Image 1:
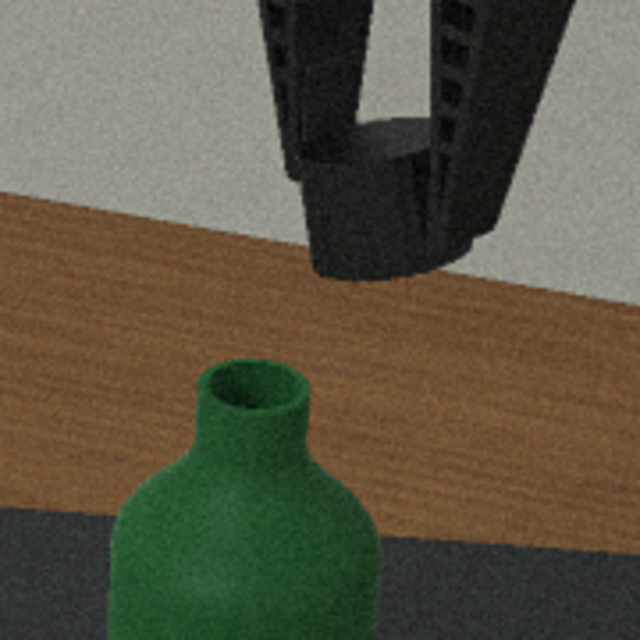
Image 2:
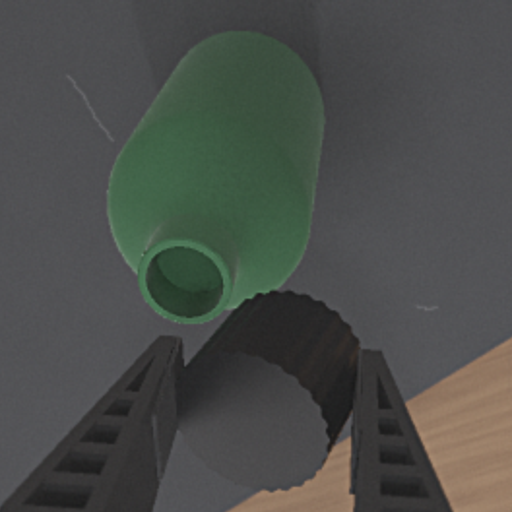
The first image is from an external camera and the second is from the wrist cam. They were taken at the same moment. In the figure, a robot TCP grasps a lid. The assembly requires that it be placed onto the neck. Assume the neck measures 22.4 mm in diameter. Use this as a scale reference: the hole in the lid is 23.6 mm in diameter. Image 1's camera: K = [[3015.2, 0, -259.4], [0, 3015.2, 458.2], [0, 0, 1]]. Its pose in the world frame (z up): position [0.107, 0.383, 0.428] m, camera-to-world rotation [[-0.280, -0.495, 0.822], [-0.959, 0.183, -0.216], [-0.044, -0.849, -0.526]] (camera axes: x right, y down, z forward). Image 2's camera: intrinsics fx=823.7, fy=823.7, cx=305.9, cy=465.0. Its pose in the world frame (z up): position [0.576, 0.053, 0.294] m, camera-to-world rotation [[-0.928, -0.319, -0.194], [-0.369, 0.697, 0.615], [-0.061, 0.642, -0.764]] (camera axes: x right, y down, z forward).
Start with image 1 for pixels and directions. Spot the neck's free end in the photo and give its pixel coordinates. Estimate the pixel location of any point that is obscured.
x=254, y=385
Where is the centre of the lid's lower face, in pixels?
x=392, y=256
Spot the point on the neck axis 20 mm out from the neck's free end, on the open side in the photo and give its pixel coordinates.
x=258, y=296
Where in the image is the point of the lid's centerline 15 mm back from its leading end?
x=381, y=179
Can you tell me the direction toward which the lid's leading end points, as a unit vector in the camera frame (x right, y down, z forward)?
[0.20, 0.93, 0.31]
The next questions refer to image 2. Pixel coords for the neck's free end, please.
x=184, y=283
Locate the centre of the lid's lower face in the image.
x=293, y=359
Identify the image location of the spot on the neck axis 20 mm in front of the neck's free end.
x=168, y=327
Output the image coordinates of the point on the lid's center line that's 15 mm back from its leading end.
x=264, y=401
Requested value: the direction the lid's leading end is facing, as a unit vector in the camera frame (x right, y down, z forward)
[0.33, -0.60, 0.73]
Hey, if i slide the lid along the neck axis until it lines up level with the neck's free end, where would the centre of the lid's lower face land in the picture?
x=305, y=268
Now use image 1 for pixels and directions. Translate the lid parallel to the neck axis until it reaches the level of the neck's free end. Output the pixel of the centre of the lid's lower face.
x=378, y=432
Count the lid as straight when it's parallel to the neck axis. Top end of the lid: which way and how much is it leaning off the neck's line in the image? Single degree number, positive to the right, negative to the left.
-12°
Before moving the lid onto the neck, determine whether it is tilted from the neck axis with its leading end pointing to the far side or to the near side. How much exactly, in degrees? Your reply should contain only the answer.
near side, 11°
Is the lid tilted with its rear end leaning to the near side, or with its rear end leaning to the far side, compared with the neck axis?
far side
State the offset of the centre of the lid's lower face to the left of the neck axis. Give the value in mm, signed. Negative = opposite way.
-24.5
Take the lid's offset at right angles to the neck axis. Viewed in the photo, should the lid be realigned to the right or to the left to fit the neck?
Left
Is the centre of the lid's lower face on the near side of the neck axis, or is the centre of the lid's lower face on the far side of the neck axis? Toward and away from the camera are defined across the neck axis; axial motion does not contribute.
near side
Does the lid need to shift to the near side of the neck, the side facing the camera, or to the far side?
far
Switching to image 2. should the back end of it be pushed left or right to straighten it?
right
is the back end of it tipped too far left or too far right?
left
